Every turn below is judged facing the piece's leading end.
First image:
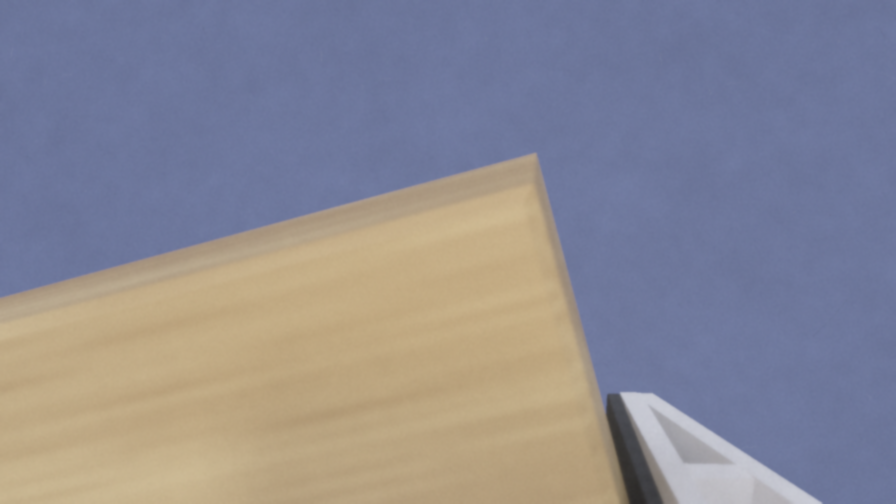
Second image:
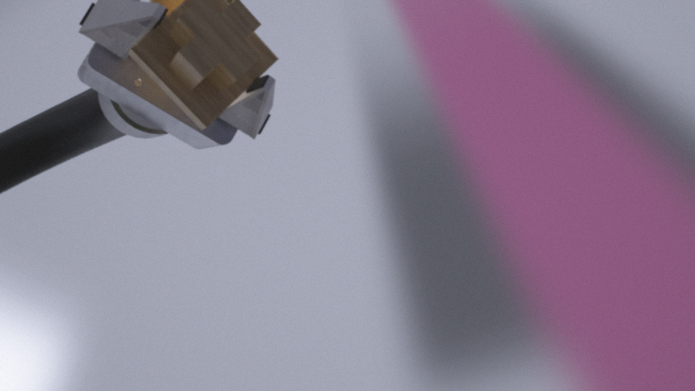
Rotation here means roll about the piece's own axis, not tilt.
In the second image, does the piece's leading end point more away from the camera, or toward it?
Toward
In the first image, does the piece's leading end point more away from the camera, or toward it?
Away
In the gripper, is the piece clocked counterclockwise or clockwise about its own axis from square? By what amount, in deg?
16° clockwise
